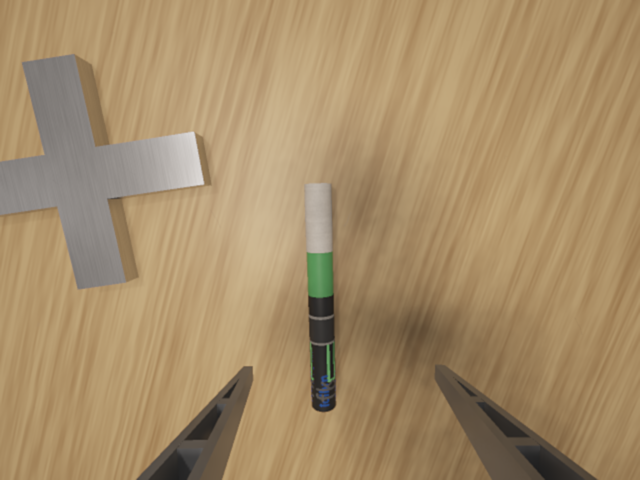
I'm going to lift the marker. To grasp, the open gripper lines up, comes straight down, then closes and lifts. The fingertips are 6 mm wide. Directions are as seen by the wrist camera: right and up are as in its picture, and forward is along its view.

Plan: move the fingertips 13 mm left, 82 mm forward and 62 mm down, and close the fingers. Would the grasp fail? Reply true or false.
true

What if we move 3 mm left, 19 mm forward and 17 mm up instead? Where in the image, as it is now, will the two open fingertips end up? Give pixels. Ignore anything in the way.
(255, 318) and (413, 317)

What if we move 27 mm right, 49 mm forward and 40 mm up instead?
(321, 265) and (452, 264)

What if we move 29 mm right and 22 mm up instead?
(325, 317) and (506, 316)

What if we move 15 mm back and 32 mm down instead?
(244, 479) and (449, 477)
